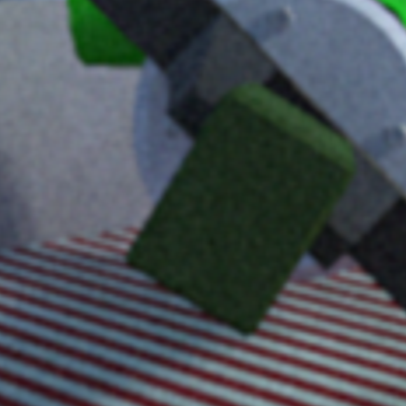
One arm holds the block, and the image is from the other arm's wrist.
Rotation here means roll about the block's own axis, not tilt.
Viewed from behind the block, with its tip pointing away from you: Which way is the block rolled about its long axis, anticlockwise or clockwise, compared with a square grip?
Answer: Clockwise
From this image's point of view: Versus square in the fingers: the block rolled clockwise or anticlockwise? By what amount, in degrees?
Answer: Anticlockwise, 12.6°
